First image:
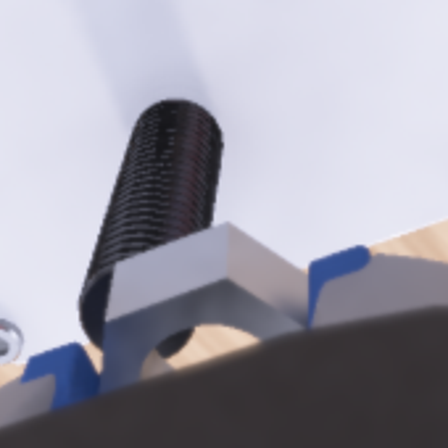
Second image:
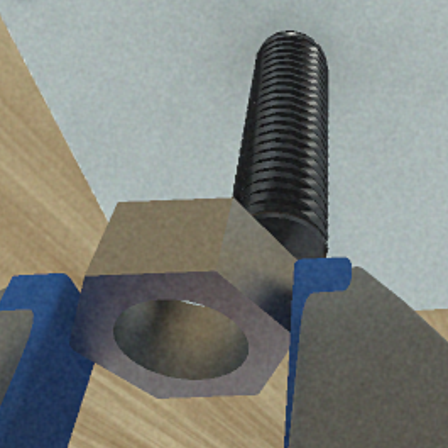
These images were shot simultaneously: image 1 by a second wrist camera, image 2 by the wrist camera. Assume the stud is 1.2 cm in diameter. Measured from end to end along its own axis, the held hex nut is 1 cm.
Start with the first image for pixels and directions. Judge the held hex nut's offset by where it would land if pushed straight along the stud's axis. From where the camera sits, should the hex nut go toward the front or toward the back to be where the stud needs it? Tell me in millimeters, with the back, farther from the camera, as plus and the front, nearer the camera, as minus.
+3 mm
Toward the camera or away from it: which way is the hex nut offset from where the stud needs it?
Toward
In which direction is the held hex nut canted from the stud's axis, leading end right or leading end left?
left
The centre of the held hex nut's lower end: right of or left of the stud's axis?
right
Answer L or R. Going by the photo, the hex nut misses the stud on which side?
R
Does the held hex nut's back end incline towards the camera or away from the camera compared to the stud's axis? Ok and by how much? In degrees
0°
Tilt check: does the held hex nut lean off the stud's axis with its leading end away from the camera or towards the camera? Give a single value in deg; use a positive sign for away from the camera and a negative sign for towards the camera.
0
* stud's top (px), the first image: x=137, y=316
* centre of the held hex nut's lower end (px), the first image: x=214, y=323
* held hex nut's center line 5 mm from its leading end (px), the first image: x=213, y=353
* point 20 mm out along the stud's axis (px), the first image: x=108, y=443
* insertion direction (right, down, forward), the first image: [0.01, -0.46, 0.89]
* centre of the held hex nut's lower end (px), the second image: x=202, y=268
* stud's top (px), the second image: x=276, y=252
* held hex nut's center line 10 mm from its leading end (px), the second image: x=183, y=341
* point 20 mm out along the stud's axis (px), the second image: x=263, y=407
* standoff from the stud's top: 3 mm
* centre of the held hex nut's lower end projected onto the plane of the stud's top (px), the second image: x=206, y=247
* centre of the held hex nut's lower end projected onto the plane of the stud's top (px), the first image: x=216, y=305
